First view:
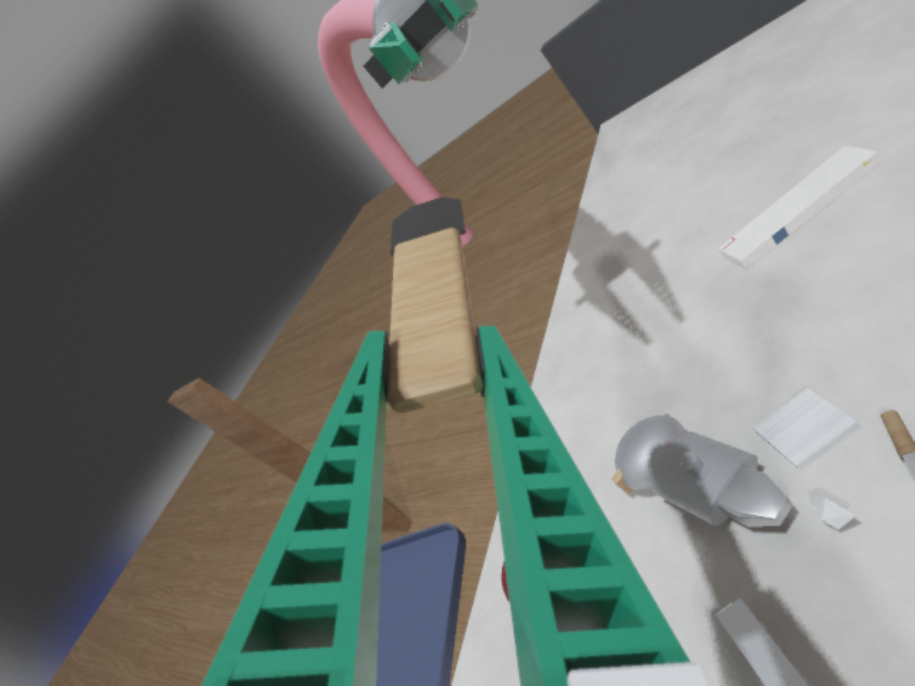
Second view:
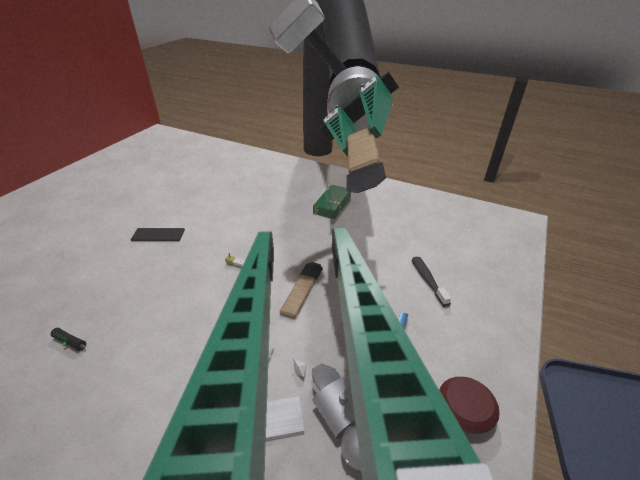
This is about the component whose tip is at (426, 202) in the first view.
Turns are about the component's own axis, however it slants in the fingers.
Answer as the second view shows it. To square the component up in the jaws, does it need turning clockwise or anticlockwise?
anticlockwise
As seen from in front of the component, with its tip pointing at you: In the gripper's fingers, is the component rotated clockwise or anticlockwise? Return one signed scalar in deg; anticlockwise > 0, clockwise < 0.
-17
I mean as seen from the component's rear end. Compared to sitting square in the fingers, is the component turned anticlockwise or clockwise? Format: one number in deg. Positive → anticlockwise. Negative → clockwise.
17
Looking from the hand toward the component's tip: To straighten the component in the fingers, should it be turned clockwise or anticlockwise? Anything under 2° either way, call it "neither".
clockwise
